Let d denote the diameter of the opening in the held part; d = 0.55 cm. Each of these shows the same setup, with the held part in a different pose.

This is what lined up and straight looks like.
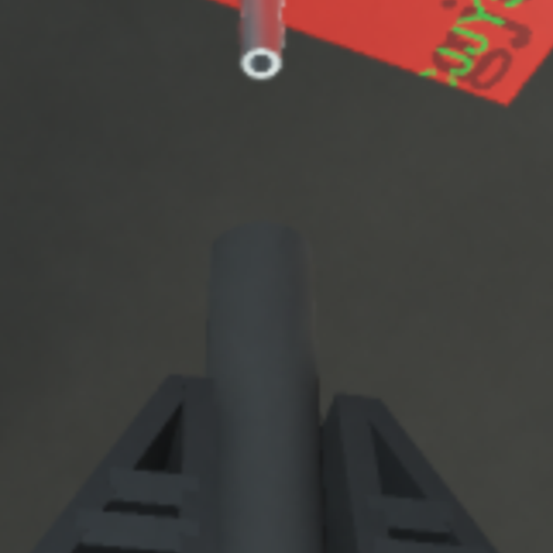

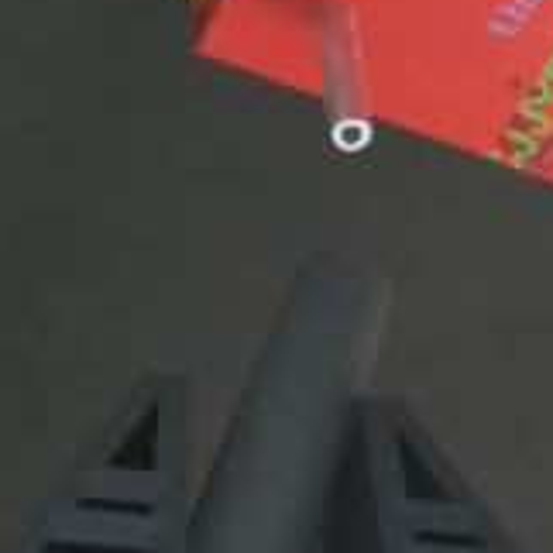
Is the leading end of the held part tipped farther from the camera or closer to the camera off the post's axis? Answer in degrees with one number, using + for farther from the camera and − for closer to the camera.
6
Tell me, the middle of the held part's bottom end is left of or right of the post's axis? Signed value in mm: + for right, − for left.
-2.7
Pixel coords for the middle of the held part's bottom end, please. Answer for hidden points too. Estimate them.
(343, 286)
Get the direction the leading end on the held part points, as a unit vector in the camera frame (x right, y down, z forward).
[0.29, -0.53, 0.80]

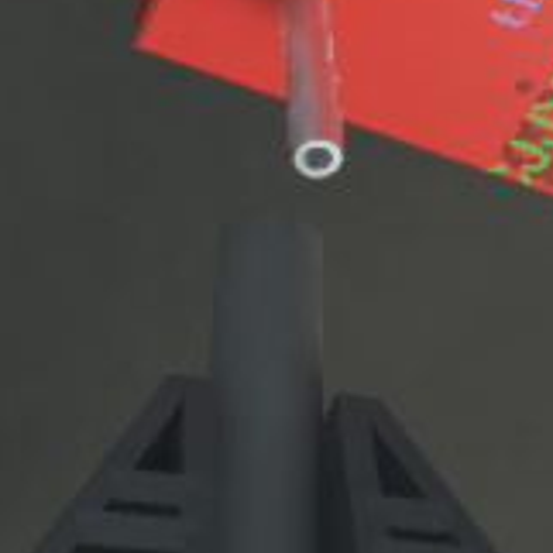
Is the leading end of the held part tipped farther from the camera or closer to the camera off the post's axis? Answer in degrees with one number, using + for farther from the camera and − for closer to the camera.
-12
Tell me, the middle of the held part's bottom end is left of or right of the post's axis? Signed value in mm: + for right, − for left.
-4.5
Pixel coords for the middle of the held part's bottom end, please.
(270, 240)
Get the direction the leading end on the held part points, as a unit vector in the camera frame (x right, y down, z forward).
[0.04, -0.77, 0.63]

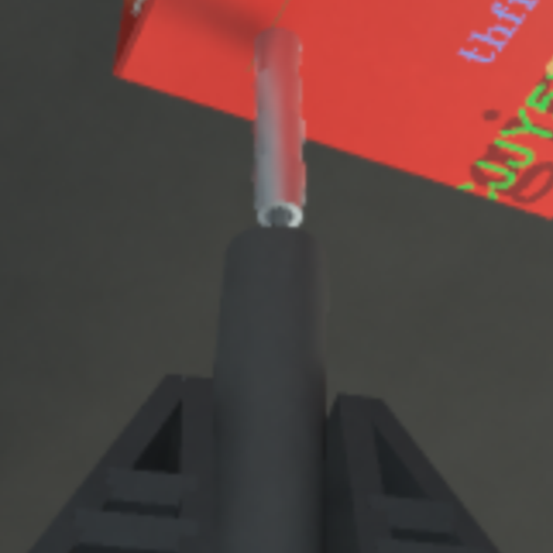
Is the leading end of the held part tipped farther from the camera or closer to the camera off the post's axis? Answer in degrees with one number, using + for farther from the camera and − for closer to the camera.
2
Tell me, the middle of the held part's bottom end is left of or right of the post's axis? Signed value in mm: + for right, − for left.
-0.3
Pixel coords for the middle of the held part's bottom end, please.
(276, 257)
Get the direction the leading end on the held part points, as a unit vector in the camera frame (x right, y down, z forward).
[0.05, -0.68, 0.74]

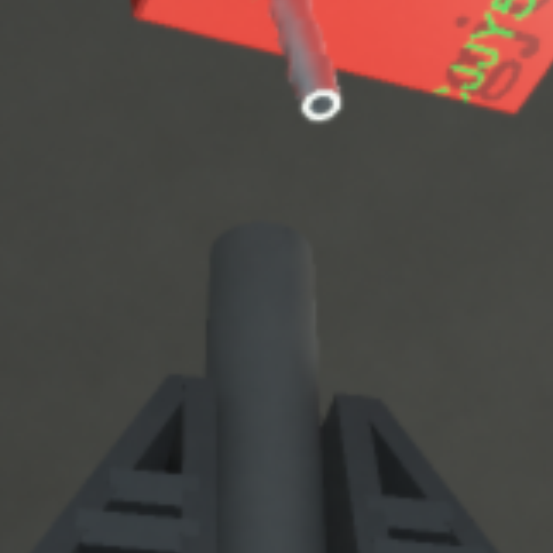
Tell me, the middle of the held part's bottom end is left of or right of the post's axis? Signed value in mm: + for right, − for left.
-9.2
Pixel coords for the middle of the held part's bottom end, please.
(261, 254)
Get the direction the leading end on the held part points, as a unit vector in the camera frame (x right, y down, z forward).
[0.00, -0.69, 0.73]

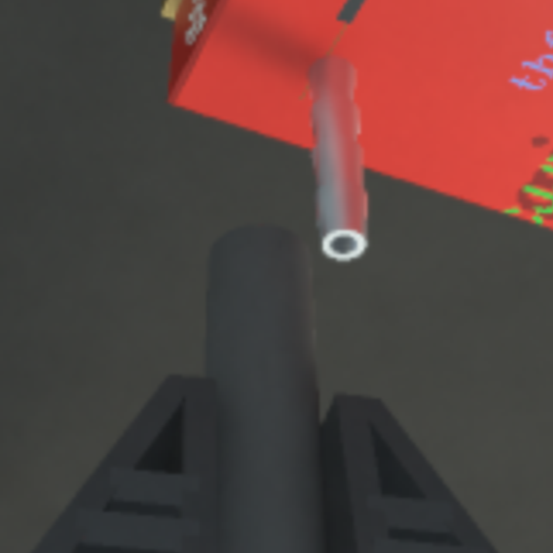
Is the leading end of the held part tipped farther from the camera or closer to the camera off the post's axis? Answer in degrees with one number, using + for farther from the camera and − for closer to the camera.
1
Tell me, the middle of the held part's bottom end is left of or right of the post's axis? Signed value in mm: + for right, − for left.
-7.5
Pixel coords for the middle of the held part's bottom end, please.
(259, 257)
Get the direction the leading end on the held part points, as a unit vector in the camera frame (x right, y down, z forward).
[-0.01, -0.67, 0.74]

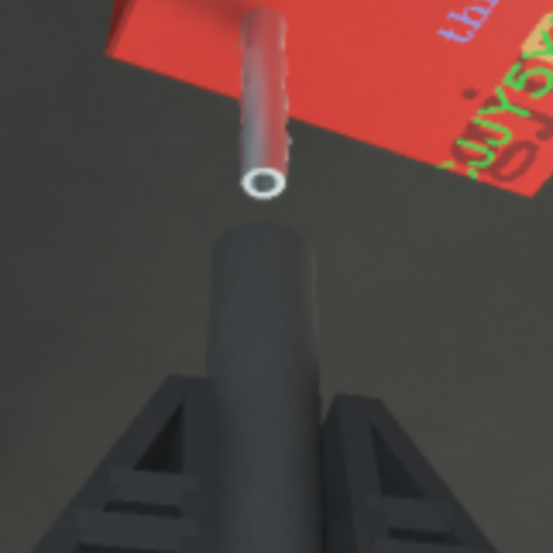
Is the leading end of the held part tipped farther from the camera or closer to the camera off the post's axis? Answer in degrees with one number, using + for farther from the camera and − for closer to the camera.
0
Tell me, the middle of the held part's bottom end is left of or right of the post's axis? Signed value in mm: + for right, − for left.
-0.1
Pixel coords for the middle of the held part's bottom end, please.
(263, 254)
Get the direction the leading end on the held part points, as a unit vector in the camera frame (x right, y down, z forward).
[0.01, -0.69, 0.73]

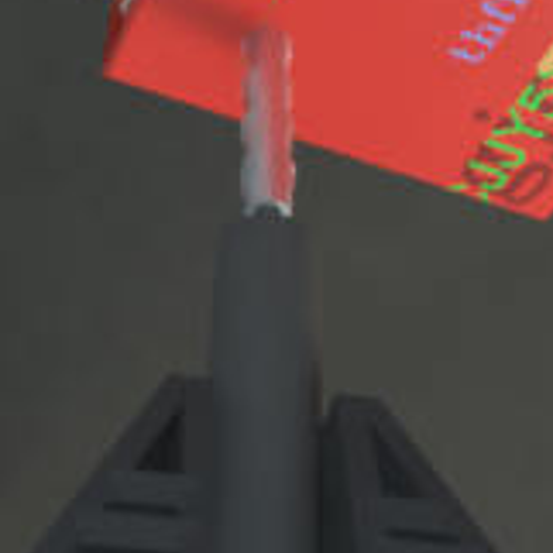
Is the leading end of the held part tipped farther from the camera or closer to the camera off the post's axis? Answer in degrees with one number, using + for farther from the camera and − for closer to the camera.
-6
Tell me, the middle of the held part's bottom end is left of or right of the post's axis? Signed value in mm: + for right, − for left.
0.0
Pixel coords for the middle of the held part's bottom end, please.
(268, 242)
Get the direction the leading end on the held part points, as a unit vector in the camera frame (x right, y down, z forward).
[0.03, -0.76, 0.65]
